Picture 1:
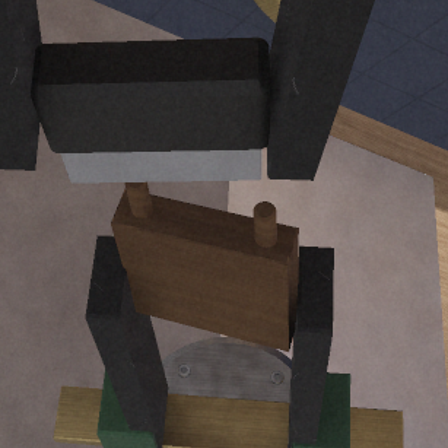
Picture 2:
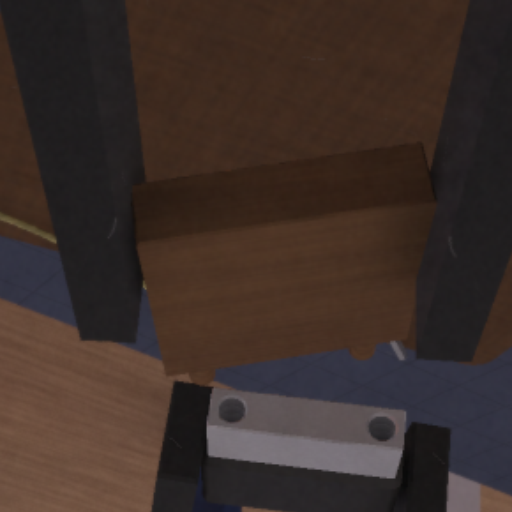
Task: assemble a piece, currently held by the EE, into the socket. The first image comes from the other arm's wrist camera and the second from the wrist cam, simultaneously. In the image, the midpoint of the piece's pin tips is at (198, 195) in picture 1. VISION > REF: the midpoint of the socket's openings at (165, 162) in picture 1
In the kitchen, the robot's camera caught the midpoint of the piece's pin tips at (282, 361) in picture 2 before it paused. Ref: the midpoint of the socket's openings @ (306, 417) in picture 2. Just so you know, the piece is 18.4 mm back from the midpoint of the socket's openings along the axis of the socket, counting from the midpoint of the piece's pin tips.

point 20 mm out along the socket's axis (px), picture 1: (173, 205)
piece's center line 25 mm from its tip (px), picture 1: (207, 250)
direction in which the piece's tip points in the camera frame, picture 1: [-0.11, -0.58, -0.81]
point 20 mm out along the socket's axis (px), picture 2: (312, 369)
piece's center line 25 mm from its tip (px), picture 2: (282, 302)
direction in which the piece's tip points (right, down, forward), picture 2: [0.01, 0.41, 0.91]
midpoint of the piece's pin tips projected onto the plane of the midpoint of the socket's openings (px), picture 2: (279, 406)
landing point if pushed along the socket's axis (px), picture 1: (193, 155)
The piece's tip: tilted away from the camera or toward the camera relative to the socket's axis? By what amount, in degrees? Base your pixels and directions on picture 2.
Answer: away, 6.0°
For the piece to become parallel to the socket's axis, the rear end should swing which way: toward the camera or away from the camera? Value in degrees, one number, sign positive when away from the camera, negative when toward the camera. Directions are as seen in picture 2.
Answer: 6.0
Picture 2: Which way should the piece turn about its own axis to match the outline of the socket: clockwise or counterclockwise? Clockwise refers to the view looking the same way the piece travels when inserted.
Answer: clockwise
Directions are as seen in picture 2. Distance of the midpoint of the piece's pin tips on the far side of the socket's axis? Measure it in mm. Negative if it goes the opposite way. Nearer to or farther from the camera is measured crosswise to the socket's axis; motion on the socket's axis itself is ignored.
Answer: 1.9
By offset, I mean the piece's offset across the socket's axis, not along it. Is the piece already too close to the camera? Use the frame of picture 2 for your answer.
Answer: No
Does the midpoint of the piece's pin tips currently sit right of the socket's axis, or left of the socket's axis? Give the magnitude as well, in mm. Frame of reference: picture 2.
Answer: left, 5.7 mm
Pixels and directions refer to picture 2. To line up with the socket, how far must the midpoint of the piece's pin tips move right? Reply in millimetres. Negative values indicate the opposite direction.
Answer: 5.7
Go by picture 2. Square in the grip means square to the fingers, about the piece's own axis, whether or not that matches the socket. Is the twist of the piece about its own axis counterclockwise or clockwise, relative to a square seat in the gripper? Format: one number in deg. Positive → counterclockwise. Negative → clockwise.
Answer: 12.5
